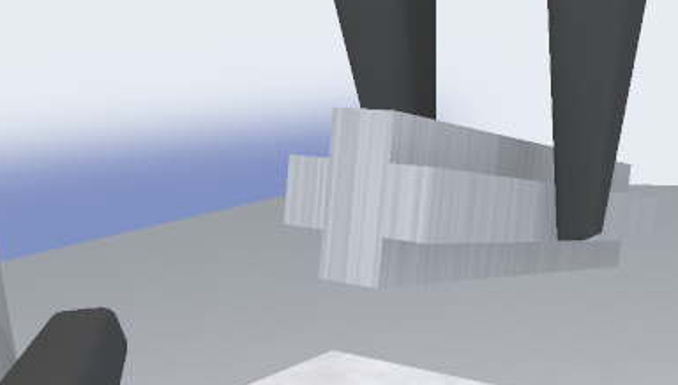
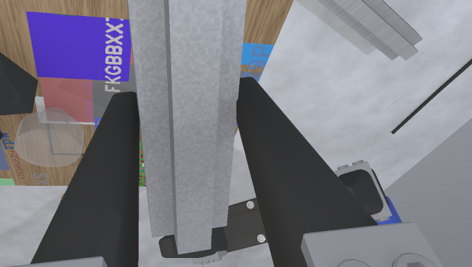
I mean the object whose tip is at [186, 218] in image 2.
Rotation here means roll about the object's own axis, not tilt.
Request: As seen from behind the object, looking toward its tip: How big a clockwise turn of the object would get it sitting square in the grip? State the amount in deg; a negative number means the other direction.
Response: 7
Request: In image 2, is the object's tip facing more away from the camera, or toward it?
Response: away
